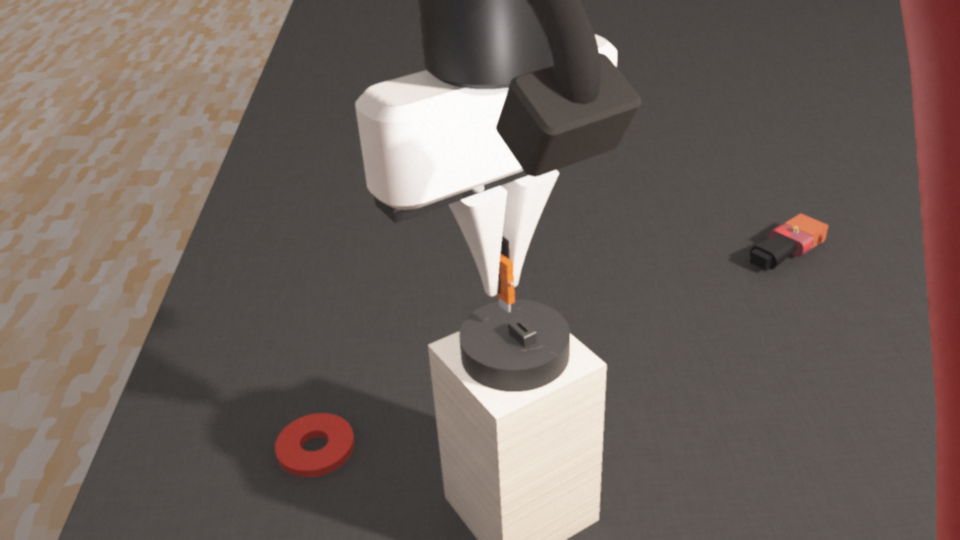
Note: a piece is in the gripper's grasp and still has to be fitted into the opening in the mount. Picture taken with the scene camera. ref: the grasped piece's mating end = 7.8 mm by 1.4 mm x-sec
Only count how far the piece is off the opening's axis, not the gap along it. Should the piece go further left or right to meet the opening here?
right
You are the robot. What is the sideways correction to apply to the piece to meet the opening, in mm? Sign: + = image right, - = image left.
+7.9 mm
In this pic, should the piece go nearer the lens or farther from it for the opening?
Nearer
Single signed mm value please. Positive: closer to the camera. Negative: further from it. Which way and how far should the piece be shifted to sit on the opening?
10.0
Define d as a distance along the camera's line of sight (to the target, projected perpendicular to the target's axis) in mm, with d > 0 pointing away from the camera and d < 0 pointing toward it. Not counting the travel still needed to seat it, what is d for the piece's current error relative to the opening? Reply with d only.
10.0
